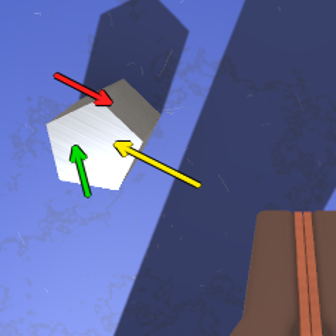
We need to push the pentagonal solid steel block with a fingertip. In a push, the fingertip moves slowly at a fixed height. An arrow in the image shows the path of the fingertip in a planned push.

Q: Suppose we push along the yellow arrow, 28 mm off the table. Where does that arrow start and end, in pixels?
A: From (198, 185) to (117, 144)

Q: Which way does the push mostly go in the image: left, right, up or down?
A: left

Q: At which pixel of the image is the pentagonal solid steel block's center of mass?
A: (106, 132)

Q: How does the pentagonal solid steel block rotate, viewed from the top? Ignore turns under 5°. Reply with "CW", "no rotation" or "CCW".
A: no rotation
